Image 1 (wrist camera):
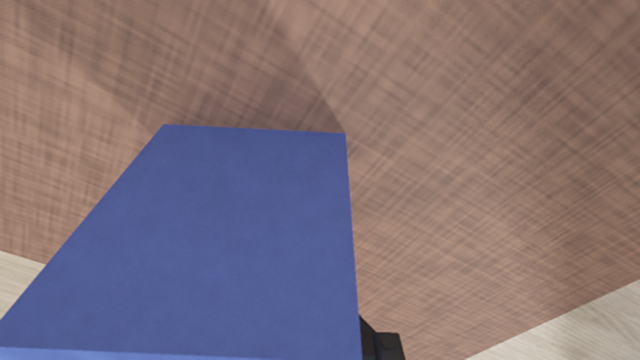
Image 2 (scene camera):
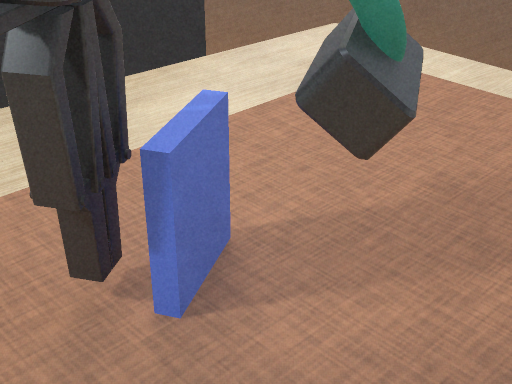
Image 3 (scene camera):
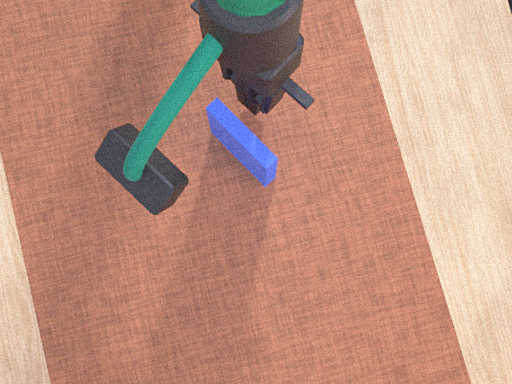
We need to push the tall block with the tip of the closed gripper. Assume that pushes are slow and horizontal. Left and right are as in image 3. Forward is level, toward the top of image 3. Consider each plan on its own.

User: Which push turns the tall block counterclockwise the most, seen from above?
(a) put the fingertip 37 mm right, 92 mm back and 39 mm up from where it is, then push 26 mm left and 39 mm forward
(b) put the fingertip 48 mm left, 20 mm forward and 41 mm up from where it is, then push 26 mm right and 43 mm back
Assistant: (a)

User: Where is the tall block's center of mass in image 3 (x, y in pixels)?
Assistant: (242, 144)

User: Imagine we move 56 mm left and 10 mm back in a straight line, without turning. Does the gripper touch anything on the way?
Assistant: Yes
